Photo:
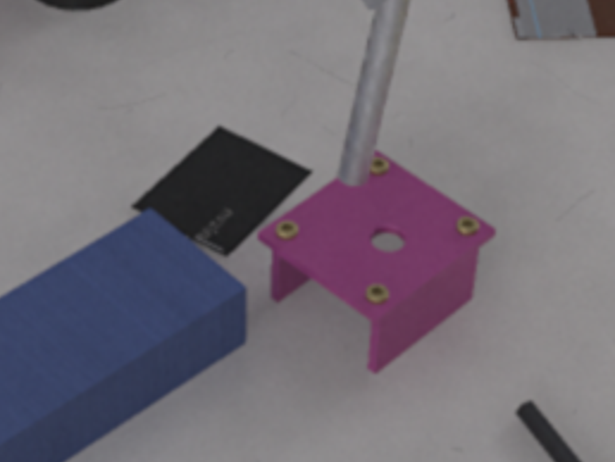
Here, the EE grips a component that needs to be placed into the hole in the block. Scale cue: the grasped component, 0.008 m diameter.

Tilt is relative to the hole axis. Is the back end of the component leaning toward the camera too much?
No
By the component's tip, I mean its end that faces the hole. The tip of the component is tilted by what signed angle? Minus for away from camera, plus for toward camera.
+6.6°
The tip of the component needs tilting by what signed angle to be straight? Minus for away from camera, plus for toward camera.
-6.6°
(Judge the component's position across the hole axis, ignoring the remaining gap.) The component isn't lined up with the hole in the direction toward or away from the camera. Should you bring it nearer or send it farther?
Nearer
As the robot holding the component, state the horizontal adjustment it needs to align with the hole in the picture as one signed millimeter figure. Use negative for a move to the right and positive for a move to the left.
-10.7 mm
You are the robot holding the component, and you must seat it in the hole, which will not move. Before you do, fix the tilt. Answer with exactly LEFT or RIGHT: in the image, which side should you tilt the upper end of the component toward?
LEFT
